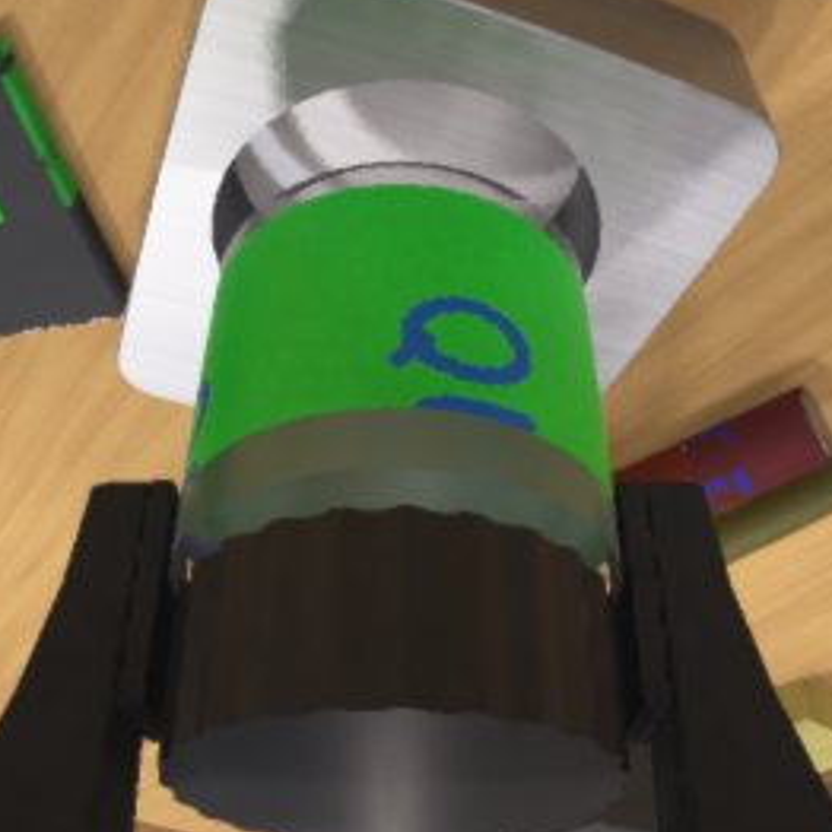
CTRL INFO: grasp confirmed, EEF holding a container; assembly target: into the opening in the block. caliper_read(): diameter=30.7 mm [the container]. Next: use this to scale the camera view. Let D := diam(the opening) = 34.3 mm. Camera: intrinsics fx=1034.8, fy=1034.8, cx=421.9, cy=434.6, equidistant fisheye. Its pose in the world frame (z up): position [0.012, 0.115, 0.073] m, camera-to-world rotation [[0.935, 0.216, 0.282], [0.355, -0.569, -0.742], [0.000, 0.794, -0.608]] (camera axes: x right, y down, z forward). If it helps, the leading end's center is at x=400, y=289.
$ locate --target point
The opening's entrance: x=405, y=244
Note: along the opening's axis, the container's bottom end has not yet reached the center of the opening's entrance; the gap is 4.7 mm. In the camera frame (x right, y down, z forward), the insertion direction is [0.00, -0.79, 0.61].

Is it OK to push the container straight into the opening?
Yes. It's lined up and straight, so slide it straight in.
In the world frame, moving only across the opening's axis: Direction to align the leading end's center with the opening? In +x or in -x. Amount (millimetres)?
0.0 mm
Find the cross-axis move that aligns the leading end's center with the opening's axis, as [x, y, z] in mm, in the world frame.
[0.0, 1.1, 0.0]
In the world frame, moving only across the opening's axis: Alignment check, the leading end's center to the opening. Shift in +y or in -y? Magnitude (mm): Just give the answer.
1.1 mm +y
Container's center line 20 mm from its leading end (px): x=397, y=484
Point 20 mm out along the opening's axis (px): x=402, y=424
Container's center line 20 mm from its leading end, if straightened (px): x=396, y=482
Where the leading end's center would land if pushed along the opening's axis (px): x=401, y=252
